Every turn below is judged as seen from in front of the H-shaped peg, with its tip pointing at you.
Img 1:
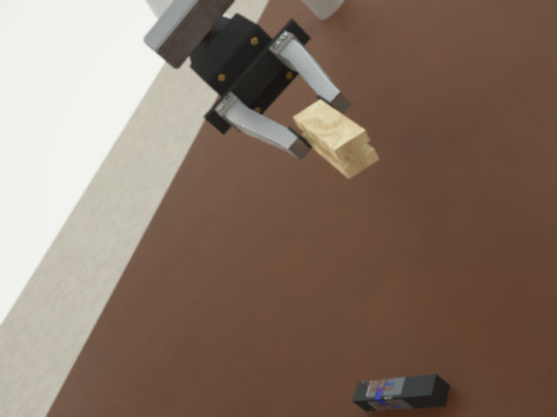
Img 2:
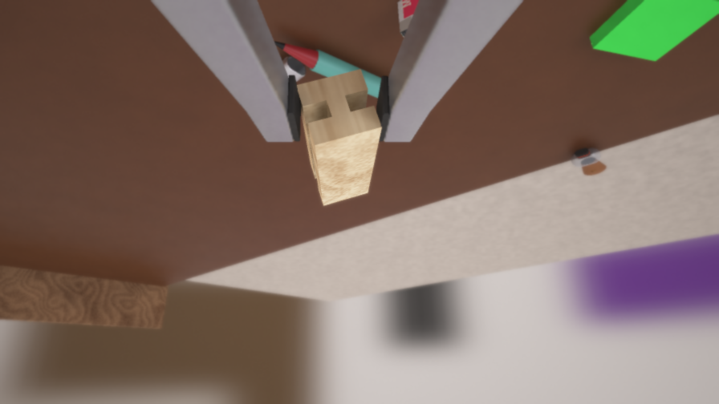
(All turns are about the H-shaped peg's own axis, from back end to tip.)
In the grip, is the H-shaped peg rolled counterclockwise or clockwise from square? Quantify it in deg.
Clockwise, 17 deg
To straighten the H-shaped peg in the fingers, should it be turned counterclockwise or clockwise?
Counterclockwise
